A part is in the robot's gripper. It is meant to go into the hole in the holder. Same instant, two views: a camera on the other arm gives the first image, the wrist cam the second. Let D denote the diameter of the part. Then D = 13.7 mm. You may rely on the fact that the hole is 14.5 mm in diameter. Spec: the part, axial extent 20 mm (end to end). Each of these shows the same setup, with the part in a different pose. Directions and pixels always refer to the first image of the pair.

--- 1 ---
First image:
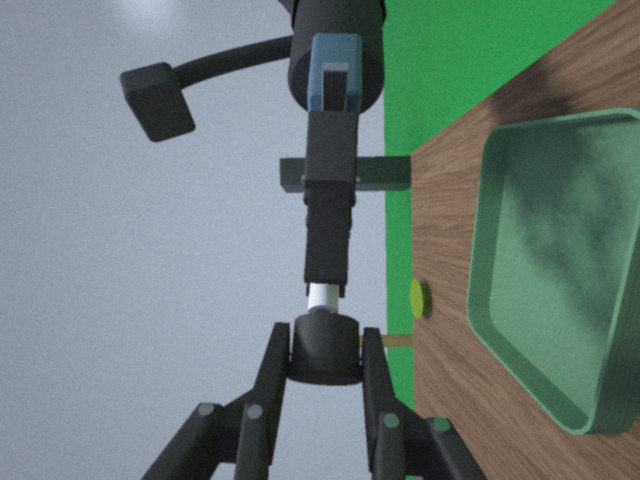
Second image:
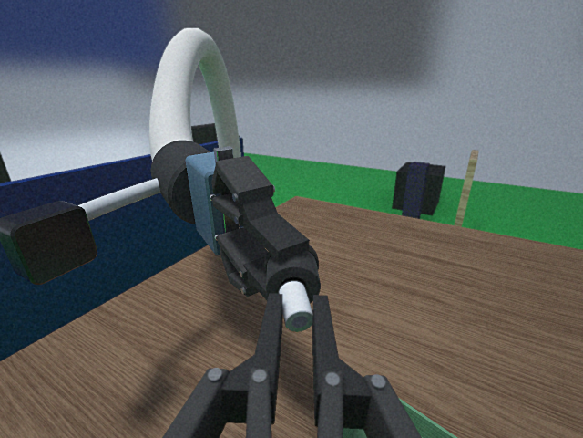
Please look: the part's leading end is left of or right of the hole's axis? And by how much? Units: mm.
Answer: Left, 1.9 mm
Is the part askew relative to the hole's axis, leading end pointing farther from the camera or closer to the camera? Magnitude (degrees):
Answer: Closer, 7 deg
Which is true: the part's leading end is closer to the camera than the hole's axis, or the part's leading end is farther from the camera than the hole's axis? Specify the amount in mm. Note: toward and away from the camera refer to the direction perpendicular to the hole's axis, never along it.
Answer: Closer, 0.9 mm
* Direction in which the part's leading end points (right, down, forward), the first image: [-0.06, 0.78, -0.62]

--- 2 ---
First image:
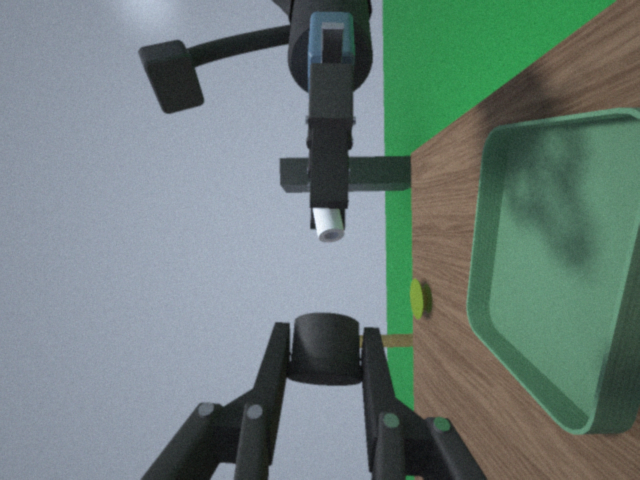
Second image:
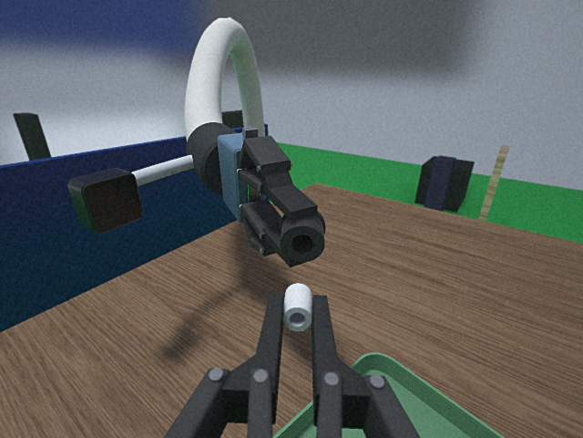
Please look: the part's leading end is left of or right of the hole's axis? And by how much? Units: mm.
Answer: Right, 0.2 mm
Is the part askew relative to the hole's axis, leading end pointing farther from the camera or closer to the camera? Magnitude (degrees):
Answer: Farther, 1 deg
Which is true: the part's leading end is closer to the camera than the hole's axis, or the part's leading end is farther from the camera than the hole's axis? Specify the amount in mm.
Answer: Closer, 1.7 mm
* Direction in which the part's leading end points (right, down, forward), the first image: [0.16, 0.85, -0.51]

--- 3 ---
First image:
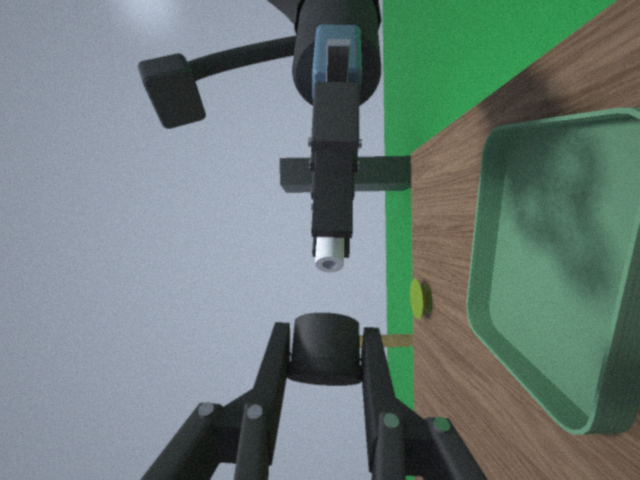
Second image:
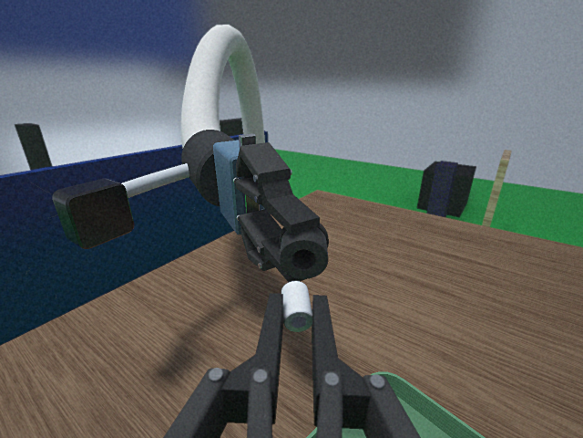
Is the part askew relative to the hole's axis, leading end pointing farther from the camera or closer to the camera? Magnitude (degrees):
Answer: Closer, 7 deg
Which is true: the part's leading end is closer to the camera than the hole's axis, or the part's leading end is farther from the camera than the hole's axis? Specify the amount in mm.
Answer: Closer, 4.6 mm
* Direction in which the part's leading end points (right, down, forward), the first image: [-0.05, 0.78, -0.62]

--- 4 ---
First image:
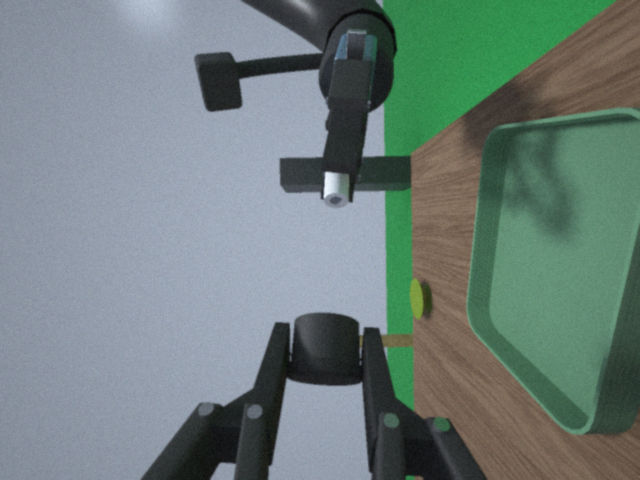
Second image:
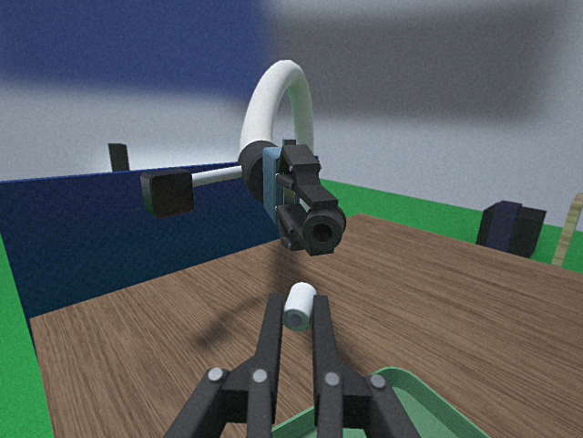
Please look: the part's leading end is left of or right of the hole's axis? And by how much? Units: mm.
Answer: Right, 2.0 mm
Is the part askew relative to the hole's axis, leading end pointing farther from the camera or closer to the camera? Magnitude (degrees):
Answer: 0 deg
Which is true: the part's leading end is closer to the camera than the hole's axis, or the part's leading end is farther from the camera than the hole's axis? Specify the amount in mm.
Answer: Closer, 0.1 mm
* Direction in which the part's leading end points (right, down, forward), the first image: [-0.06, 0.85, -0.52]

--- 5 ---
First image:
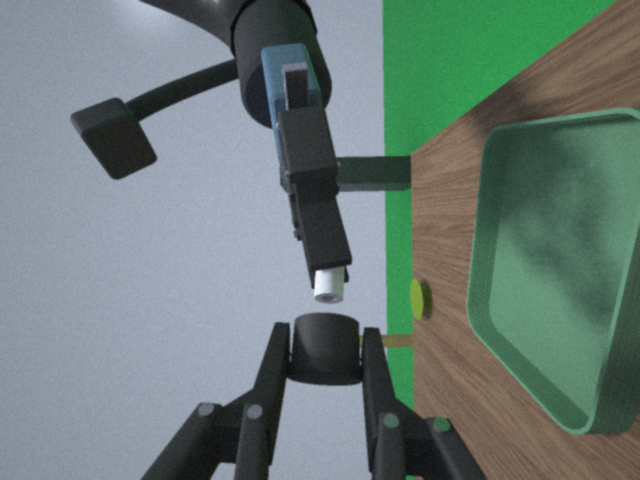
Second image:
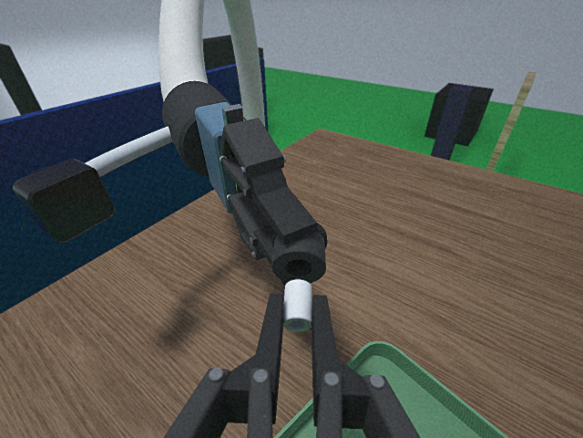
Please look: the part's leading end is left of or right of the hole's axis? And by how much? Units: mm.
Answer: Right, 0.4 mm
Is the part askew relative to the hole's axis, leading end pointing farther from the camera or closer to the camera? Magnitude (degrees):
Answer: 0 deg
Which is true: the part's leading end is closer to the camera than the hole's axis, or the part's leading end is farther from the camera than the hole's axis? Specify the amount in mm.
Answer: 0.0 mm
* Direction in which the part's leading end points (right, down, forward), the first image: [-0.06, 0.85, -0.52]

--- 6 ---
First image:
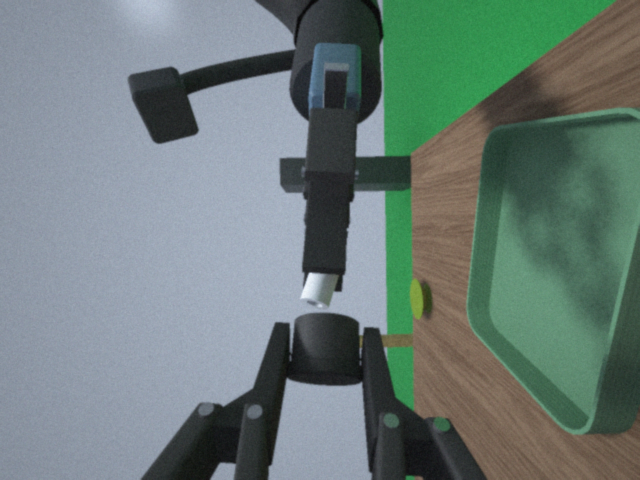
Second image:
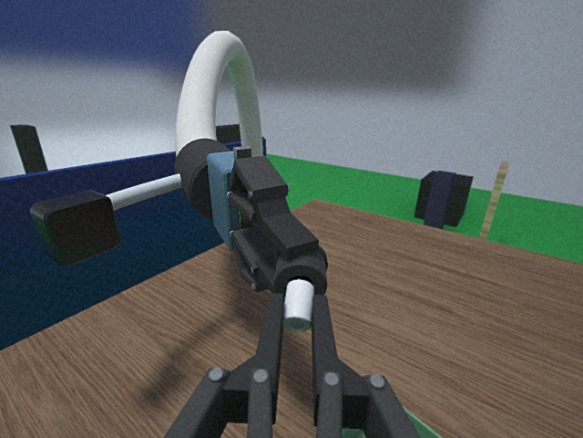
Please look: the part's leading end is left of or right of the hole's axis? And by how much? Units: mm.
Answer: Left, 6.2 mm
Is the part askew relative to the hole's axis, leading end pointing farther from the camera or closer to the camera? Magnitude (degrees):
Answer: Farther, 4 deg
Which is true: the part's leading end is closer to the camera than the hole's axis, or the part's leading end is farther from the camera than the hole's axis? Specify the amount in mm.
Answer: 0.0 mm
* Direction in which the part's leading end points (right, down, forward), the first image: [-0.30, 0.85, -0.44]
